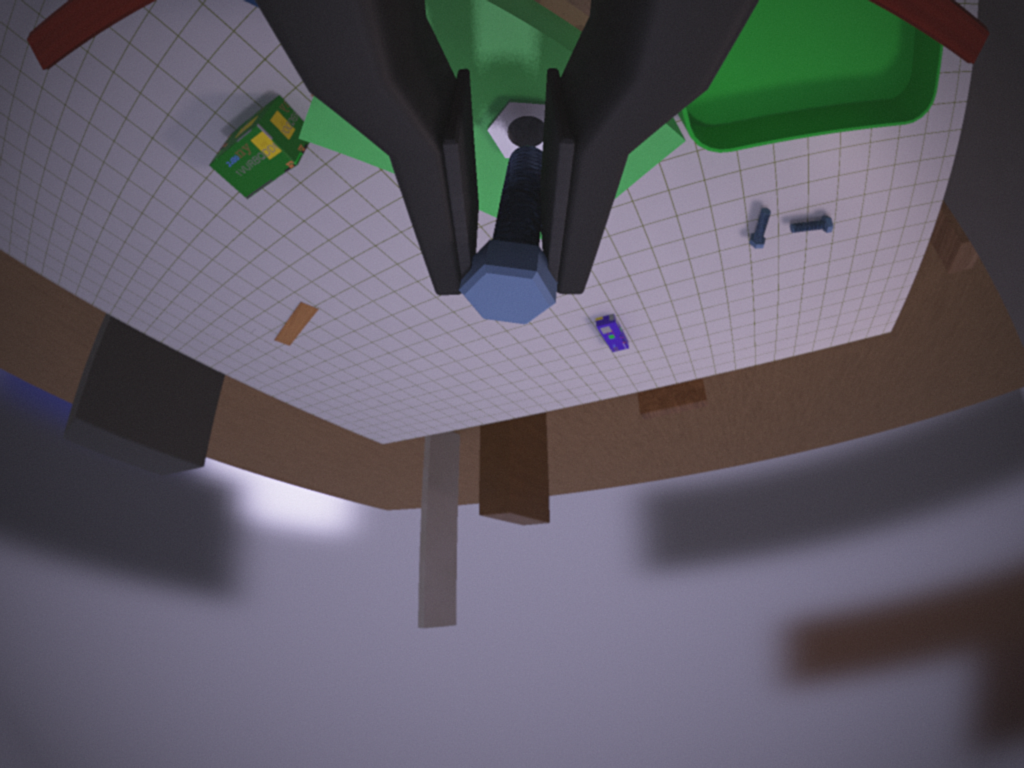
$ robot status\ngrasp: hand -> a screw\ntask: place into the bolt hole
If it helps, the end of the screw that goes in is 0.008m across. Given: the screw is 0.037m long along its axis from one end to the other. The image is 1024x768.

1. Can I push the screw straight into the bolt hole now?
No. Swing the screw's back end 7° to the right and 3° away from the viewer, pivoting on its tip. Move the screw 2.0 mm toward the viewer. Then guide it straight in.
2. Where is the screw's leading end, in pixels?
[528, 160]
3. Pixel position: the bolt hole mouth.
[527, 132]
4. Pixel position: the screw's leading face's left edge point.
[509, 160]
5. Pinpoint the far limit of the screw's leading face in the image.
[529, 175]
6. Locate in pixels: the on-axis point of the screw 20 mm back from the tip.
[518, 224]
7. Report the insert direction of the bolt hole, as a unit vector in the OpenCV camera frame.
[-0.01, -0.90, 0.43]
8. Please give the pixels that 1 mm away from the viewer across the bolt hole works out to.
3.8
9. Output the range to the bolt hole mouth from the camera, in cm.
9.8 cm
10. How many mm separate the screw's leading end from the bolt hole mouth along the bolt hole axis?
8.2 mm
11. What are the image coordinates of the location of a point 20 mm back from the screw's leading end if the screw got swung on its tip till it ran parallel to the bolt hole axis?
[532, 227]
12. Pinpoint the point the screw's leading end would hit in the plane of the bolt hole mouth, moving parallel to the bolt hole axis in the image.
[527, 139]
